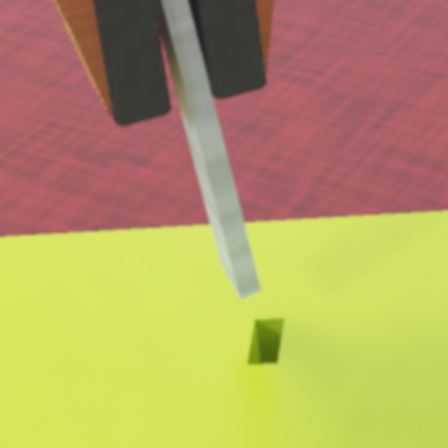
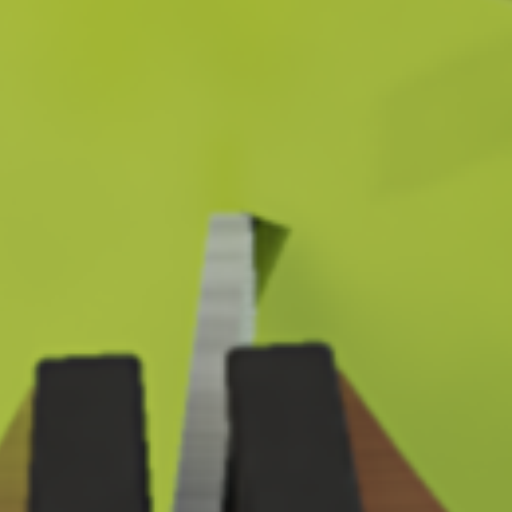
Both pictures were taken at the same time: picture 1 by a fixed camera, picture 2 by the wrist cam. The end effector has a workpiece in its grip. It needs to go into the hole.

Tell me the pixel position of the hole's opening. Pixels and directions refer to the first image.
[266, 341]
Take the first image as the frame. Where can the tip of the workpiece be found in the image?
[241, 277]
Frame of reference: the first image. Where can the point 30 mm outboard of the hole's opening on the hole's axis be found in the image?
[232, 115]
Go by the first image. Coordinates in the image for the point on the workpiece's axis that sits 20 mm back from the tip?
[204, 135]
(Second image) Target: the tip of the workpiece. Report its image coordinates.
[233, 264]
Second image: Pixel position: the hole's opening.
[245, 270]
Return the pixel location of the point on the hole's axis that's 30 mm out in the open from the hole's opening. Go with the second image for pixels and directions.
[268, 487]
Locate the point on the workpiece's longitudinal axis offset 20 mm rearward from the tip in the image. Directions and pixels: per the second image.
[216, 415]
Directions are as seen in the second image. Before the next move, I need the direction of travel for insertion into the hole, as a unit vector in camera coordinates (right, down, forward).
[0.05, -0.39, 0.92]
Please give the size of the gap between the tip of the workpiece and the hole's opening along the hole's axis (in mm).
6.8
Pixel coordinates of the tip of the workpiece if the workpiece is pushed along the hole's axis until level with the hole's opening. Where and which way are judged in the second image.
[229, 222]
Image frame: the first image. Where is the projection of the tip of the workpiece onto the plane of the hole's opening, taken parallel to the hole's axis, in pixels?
[248, 325]
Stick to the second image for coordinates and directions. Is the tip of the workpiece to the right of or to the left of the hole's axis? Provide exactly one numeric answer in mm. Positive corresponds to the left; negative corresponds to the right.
0.8
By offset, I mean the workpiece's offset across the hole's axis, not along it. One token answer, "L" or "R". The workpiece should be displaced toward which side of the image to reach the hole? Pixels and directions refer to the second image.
R
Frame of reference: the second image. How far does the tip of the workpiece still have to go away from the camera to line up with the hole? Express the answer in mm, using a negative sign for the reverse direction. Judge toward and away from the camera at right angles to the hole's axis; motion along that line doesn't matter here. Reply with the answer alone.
3.7
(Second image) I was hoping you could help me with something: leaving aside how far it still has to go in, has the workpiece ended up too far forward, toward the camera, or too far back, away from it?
forward
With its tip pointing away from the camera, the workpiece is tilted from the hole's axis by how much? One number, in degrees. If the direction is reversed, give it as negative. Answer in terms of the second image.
-1
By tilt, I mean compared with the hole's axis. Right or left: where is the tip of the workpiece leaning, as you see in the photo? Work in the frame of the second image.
right
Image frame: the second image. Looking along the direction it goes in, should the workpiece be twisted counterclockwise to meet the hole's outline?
No.
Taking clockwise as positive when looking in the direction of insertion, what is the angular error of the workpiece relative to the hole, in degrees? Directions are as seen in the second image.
-25°
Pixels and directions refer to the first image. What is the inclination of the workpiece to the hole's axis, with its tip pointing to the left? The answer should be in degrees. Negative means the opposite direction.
-5
